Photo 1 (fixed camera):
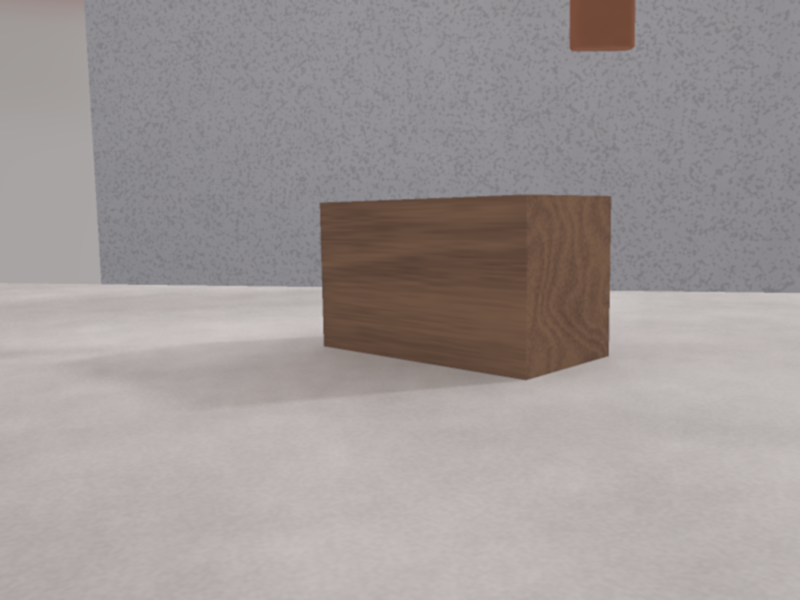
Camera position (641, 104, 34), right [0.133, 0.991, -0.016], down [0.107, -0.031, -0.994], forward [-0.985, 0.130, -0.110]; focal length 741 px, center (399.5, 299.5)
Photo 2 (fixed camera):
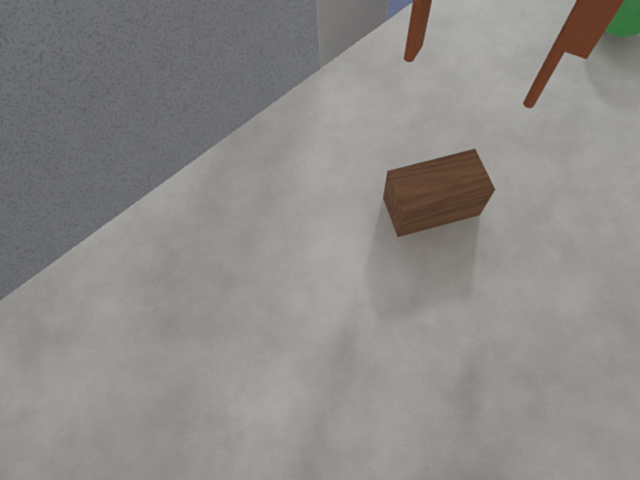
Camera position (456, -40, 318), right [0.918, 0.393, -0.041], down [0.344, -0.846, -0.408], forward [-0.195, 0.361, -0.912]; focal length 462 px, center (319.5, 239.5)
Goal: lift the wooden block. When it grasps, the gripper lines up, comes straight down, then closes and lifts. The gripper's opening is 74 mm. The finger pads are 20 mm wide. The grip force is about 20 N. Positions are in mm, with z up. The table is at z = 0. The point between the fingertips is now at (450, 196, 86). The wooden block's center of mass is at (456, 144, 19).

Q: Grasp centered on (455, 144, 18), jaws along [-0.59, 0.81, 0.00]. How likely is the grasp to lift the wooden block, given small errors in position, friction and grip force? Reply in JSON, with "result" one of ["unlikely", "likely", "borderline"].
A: {"result": "likely"}
